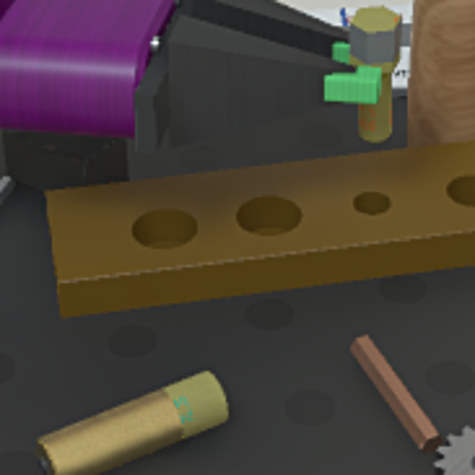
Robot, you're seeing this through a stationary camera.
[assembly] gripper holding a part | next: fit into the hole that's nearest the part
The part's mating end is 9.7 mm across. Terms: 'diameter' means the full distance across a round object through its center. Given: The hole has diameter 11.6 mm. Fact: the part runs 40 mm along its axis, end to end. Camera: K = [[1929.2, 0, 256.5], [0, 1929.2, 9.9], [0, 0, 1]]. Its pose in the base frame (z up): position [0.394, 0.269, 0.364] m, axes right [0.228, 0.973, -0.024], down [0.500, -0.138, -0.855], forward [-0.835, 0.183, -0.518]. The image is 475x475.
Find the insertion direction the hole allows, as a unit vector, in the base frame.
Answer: [0.00, 0.00, -1.00]
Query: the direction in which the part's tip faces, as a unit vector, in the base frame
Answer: [0.00, 0.00, -1.00]
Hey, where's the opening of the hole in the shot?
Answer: [371, 203]
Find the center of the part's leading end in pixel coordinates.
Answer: [374, 135]
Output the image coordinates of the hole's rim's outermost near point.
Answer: [371, 214]
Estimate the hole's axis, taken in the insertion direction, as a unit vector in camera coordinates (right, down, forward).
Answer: [0.02, 0.85, 0.52]
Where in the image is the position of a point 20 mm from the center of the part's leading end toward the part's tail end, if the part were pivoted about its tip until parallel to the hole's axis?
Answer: [375, 78]
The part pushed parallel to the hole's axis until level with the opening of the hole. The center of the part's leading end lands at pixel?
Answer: [374, 203]
